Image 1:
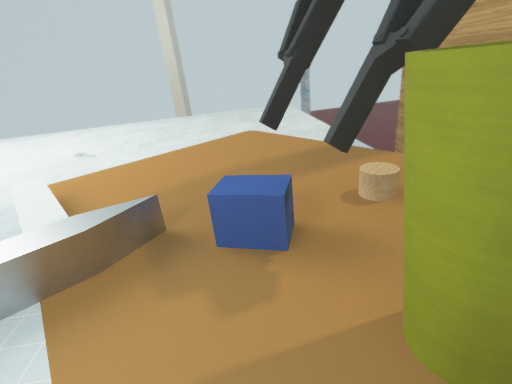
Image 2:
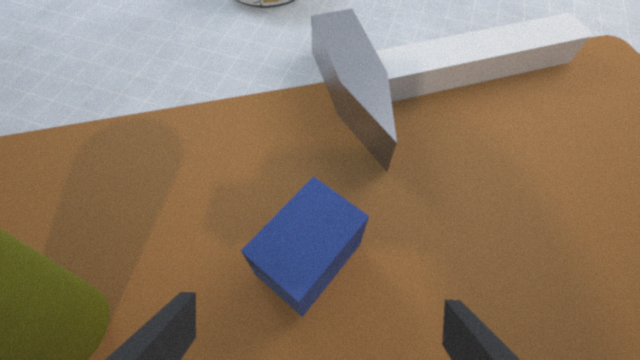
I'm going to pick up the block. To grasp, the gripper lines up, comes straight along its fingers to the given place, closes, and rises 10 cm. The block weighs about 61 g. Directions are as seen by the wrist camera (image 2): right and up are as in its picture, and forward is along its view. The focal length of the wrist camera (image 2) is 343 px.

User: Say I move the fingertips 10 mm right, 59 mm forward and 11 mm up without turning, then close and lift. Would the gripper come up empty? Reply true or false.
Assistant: true

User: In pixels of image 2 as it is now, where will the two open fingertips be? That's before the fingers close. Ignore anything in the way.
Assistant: (258, 248) and (420, 252)

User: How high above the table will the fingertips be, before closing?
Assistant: 19 mm
